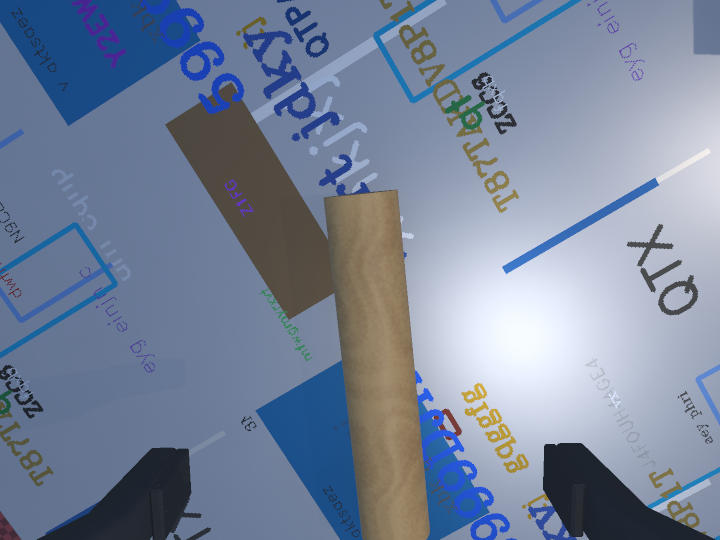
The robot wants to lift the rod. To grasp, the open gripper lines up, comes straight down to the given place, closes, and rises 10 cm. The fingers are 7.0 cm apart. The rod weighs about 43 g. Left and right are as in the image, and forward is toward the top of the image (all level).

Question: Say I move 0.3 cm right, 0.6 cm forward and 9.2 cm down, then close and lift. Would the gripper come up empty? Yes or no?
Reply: Yes
